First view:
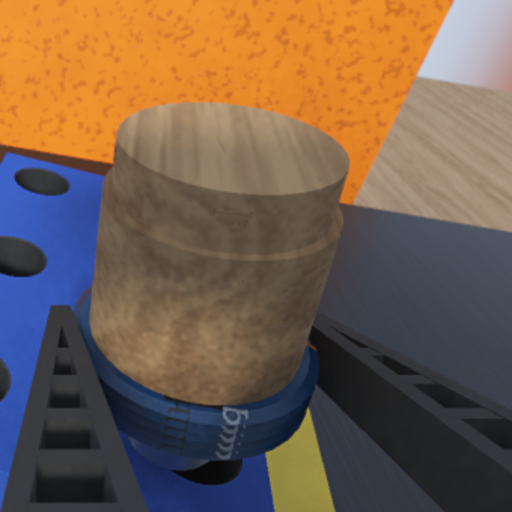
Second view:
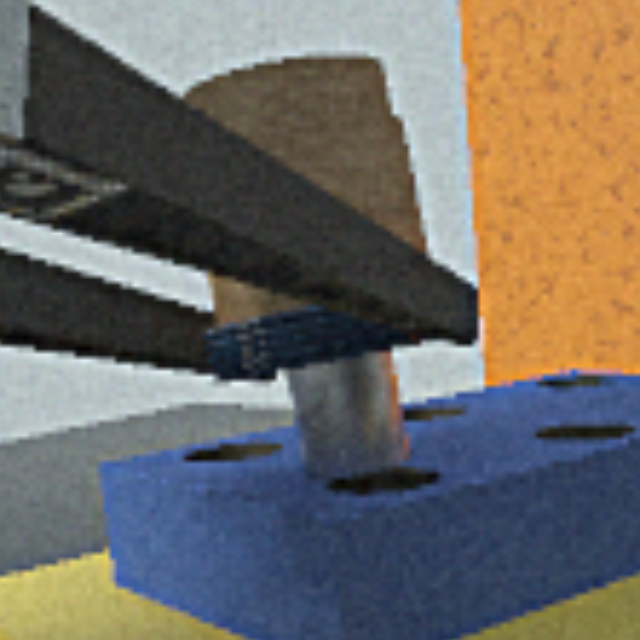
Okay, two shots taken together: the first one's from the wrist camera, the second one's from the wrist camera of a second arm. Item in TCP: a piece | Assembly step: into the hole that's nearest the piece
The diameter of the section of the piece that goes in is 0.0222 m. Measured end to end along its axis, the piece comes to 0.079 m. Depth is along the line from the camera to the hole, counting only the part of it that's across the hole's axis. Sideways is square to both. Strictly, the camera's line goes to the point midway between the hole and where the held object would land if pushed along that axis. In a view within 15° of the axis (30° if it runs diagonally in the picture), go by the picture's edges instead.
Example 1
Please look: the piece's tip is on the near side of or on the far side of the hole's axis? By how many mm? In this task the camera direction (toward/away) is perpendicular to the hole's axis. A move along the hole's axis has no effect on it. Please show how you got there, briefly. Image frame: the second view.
The second view: leading end at (360, 470), hole at (383, 480)
The first view: leading end at (170, 434), hole at (193, 442)
Let g be the gap along the axis, d the offset away from the second view's camera, and s the offset to the right in the second view
s ≈ -4.6 mm
In the second view it looks 2.6 mm out along the axis: 0.98 g + 0.21 d = 2.6
In the first view it looks -5.6 mm across the axis (right is positive): -0.95 d + 0.3 s = -5.6
Solving: g = 1.7 mm, d = 4.4 mm
=> Far side, 4.4 mm
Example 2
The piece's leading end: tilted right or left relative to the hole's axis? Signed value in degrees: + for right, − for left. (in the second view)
6
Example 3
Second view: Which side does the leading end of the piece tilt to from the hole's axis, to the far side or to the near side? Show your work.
If it were straight, the piece would be seen about 79° from end-on
It's seen about 85° from end-on
Its tail end leans 85 - 79 = 6° to the far side, so its leading end points to the near side
=> Near side
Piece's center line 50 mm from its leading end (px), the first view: (202, 269)
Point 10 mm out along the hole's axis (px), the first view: (206, 415)
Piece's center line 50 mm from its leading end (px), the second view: (311, 230)
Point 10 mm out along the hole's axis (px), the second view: (379, 432)
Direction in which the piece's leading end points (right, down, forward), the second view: [0.19, 0.98, 0.09]
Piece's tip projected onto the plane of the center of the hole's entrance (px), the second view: (361, 478)
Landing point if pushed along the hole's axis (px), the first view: (168, 438)
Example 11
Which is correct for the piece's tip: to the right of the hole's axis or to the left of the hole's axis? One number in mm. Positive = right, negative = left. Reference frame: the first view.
-5.7
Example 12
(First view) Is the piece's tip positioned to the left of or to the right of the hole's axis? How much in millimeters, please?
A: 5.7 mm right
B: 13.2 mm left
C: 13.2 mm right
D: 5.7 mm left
D
